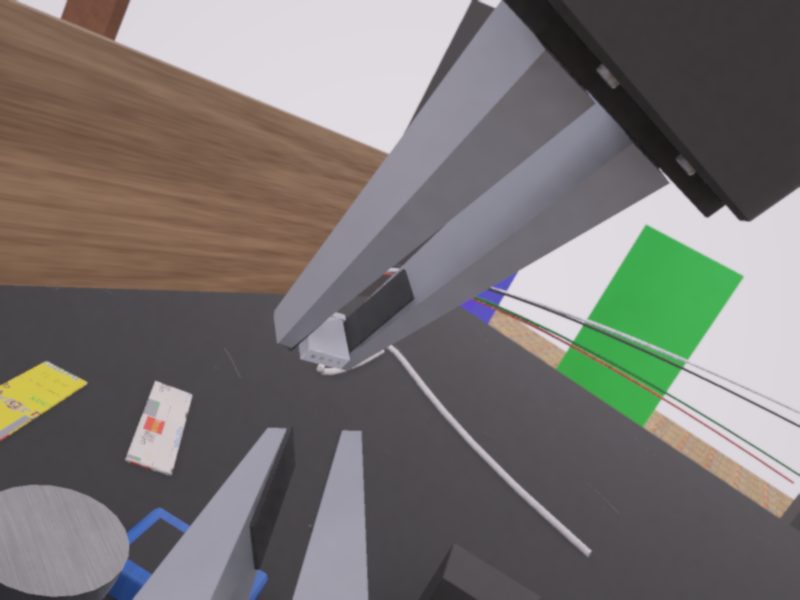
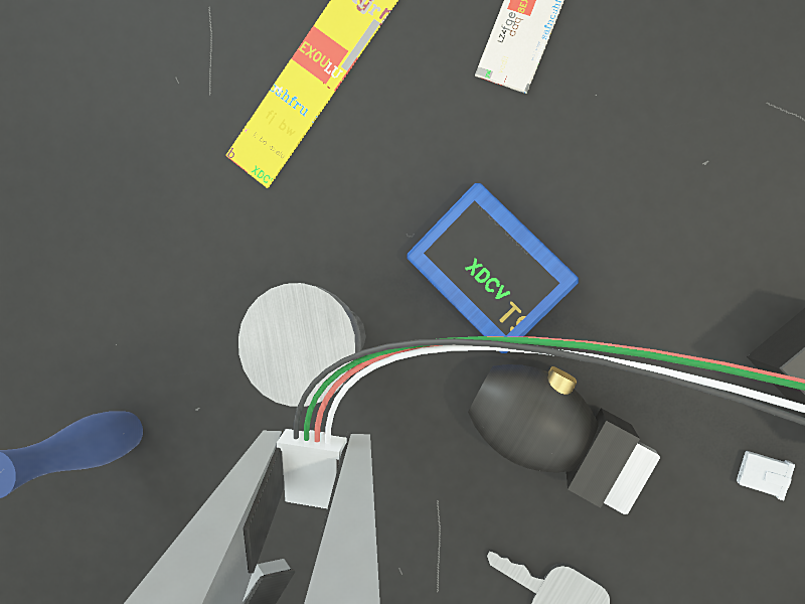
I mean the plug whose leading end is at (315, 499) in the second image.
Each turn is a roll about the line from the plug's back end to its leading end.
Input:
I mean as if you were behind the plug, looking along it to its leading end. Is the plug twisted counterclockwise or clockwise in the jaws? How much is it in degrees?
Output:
9 degrees clockwise
